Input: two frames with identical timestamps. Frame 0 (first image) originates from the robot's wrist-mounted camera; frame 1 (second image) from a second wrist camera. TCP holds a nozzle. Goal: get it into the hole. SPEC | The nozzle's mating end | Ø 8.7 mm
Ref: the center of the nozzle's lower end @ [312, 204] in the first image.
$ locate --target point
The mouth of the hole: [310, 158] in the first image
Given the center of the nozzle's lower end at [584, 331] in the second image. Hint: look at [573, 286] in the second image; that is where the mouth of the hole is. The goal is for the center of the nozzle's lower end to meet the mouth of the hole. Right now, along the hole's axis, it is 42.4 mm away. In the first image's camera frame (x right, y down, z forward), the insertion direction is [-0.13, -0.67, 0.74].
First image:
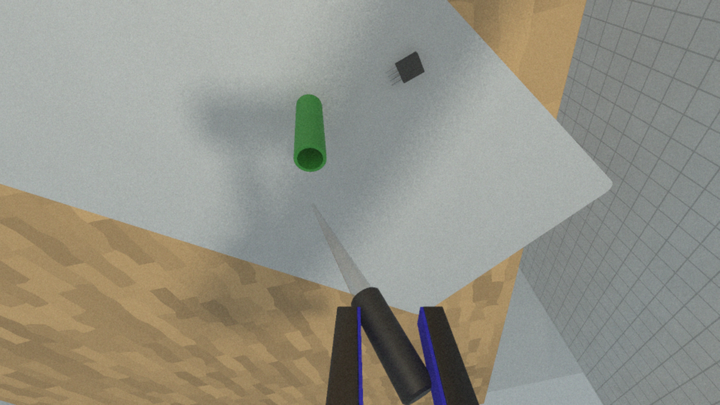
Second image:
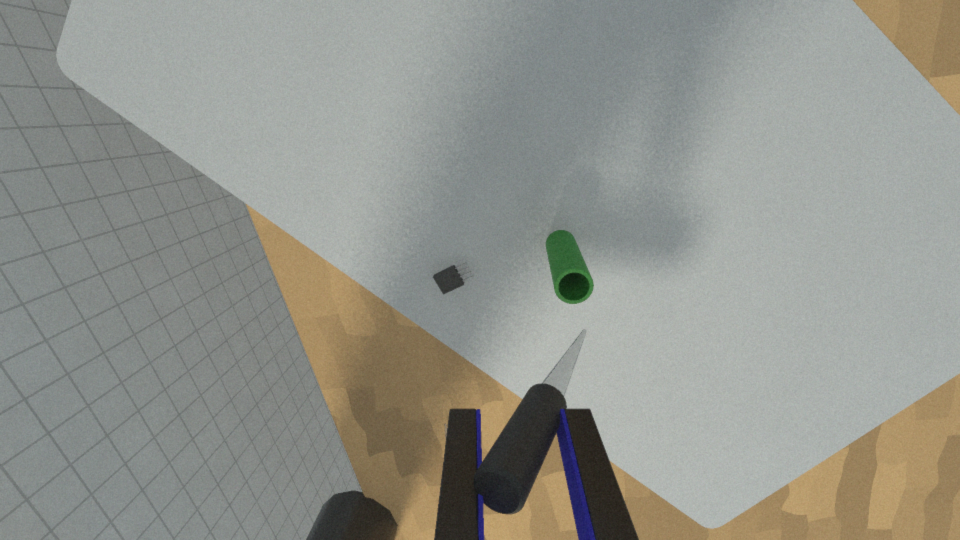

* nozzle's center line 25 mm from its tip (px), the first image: [333, 240]
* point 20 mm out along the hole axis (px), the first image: [310, 179]
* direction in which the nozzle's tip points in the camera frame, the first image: [-0.46, -0.65, 0.60]
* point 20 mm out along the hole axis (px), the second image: [579, 304]
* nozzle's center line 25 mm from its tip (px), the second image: [570, 357]
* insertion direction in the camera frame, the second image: [0.08, -0.36, 0.93]
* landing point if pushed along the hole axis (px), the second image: [572, 289]
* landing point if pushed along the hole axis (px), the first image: [311, 156]

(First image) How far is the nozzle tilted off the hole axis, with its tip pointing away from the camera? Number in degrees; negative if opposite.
-3

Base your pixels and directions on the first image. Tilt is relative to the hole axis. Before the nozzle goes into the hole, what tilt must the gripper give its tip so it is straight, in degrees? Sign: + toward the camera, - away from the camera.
-3°

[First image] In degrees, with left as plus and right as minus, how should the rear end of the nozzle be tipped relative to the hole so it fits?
+21°

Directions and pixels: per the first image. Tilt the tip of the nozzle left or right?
Right

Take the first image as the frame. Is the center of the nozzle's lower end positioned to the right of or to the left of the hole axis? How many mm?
0.6 mm right

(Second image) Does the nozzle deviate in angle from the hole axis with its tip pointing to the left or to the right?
right
